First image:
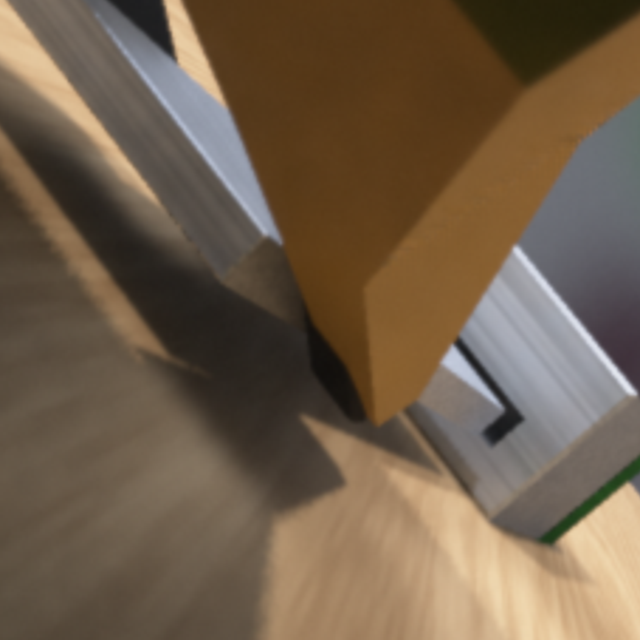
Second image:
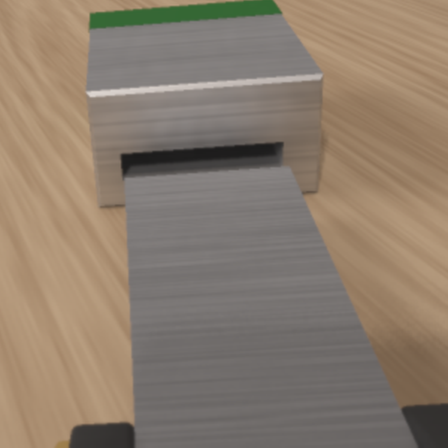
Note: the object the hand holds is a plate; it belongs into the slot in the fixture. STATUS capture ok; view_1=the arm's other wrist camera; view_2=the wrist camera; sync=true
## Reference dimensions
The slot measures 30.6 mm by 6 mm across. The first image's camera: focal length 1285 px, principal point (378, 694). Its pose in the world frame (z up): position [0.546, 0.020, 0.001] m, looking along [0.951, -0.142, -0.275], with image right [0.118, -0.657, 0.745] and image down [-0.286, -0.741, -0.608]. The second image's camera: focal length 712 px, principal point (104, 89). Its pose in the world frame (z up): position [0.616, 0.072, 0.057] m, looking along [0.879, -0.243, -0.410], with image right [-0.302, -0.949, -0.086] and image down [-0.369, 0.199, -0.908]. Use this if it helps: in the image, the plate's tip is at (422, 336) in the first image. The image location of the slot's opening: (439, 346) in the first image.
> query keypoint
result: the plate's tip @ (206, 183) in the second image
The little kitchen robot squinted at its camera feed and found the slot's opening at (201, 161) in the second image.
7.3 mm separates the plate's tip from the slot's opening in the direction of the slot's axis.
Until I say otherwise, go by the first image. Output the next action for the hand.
It's lined up and straight, so guide it straight in.
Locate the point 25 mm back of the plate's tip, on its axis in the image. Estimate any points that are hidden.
(358, 287)
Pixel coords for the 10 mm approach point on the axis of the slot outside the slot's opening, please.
(417, 330)
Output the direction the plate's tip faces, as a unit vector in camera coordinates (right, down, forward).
[0.31, -0.04, 0.95]
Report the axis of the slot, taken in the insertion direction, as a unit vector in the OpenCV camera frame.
[0.31, -0.04, 0.95]
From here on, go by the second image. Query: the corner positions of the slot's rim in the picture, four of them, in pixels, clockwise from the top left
(119, 153), (283, 141), (282, 169), (122, 180)
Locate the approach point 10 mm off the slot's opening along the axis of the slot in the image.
(208, 190)
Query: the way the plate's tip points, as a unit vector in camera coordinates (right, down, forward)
[0.00, -0.41, 0.91]
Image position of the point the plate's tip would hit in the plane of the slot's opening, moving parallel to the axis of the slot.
(201, 162)
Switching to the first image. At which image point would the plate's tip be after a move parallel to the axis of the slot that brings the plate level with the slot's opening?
(437, 348)
